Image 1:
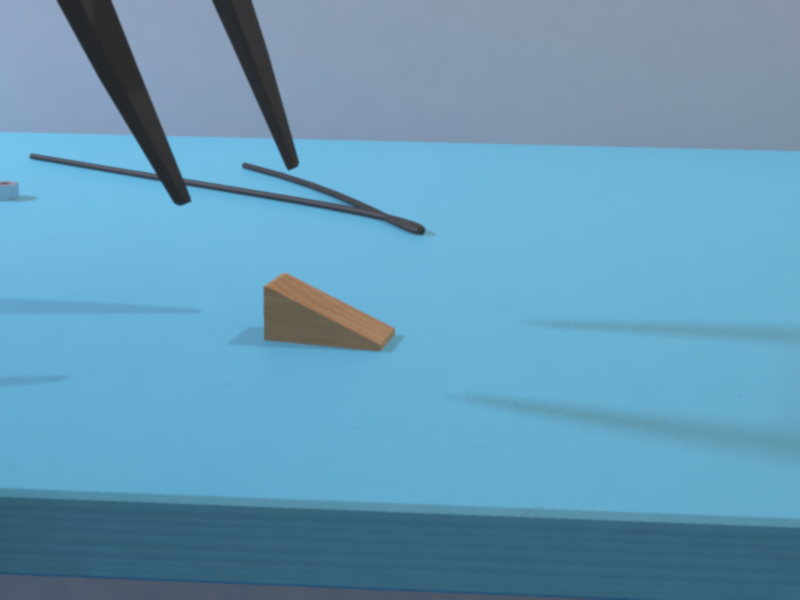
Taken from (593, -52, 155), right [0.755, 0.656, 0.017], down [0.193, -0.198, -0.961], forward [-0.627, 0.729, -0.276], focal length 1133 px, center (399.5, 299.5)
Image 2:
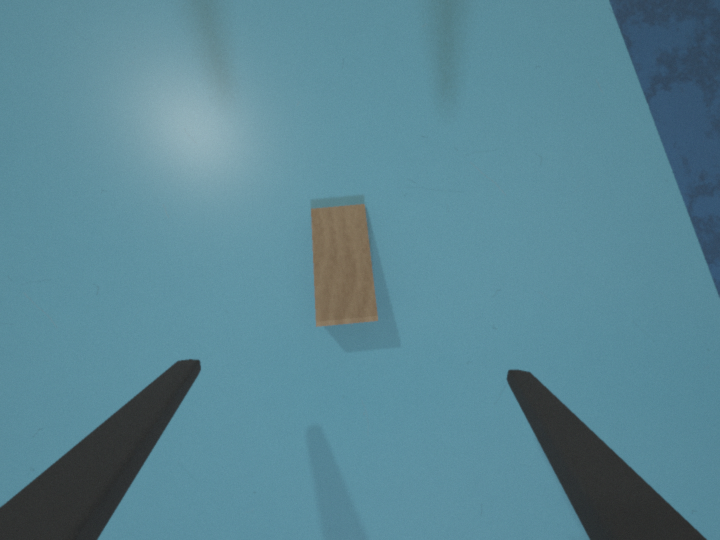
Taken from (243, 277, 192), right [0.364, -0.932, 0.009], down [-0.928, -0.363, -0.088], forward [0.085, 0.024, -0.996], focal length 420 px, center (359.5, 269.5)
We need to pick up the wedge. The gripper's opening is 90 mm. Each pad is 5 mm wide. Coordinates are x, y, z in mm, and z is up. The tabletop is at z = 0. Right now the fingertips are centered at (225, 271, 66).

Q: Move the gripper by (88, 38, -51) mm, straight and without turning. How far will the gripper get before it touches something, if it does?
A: All the way

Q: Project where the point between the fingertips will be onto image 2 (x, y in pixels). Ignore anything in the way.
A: (346, 128)

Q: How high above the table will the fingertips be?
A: 15 mm
